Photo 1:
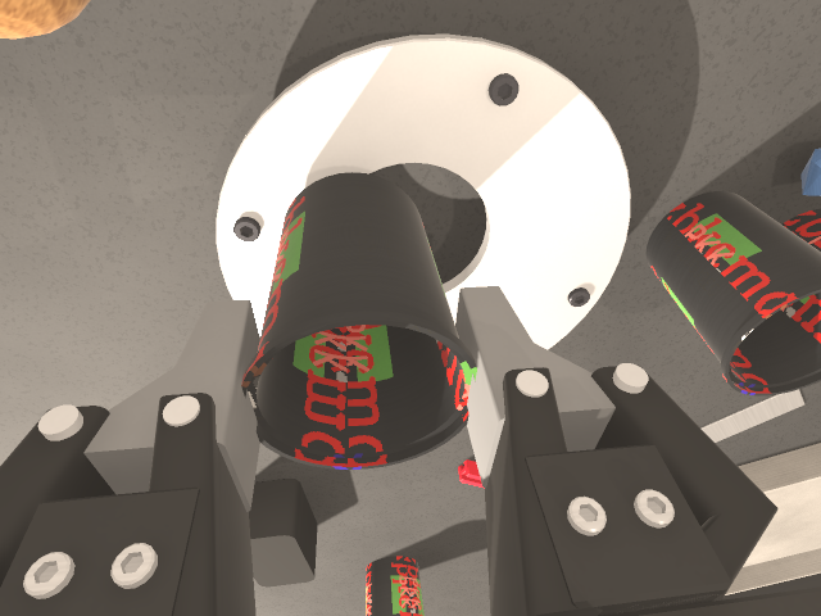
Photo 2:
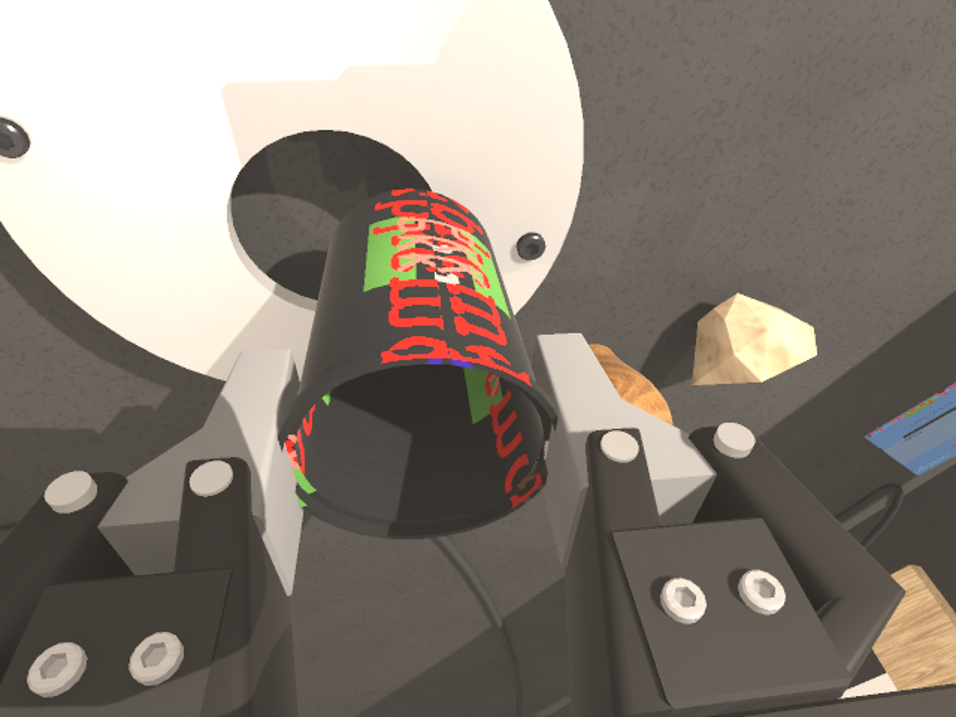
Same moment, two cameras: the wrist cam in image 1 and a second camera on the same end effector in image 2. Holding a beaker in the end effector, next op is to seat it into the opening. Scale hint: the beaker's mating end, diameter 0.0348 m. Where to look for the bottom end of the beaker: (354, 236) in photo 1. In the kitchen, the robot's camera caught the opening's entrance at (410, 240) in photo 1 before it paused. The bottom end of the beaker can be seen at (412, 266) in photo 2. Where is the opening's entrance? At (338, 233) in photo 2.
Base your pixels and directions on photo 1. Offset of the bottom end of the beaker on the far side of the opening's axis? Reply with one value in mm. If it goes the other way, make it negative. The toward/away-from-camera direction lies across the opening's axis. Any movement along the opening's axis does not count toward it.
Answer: -6.2
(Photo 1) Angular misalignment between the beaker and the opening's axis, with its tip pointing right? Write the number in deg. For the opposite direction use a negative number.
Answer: -1.4
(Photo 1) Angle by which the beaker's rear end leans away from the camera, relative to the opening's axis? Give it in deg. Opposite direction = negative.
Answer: 1.7
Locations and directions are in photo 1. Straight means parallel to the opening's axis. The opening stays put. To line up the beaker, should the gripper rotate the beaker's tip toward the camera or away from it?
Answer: Rotate the tip 1.7° away from the camera.
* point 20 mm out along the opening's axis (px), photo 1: (417, 285)
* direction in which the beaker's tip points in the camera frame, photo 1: [-0.12, -0.67, 0.74]
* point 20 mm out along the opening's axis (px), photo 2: (335, 290)
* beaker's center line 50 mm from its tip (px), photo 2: (422, 451)
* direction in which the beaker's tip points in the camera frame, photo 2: [-0.12, -0.67, 0.74]
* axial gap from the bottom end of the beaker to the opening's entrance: 5.9 mm
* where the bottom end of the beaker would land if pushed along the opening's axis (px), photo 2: (410, 251)
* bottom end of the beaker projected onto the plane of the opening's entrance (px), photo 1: (354, 224)
